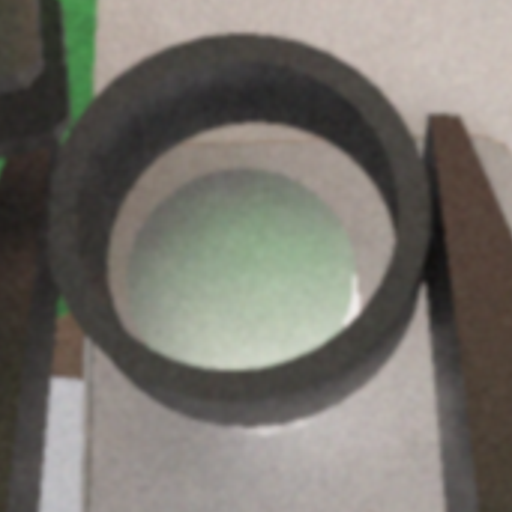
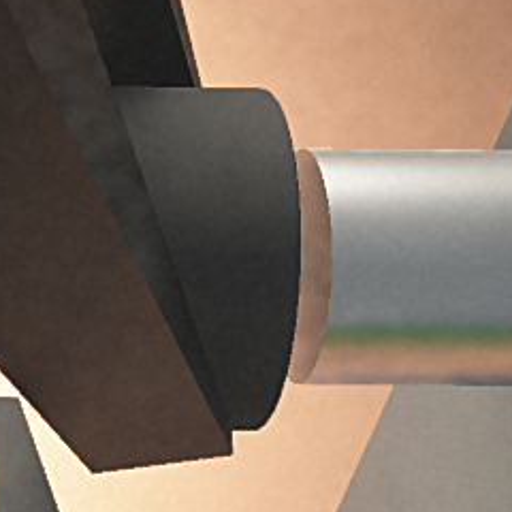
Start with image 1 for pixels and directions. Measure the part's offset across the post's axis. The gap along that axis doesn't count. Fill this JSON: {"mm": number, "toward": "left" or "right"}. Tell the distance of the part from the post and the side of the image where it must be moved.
{"mm": 1.8, "toward": "left"}
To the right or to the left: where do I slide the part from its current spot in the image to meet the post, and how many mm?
To the left, 1.8 mm
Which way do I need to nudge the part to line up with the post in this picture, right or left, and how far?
Left, 1.8 mm
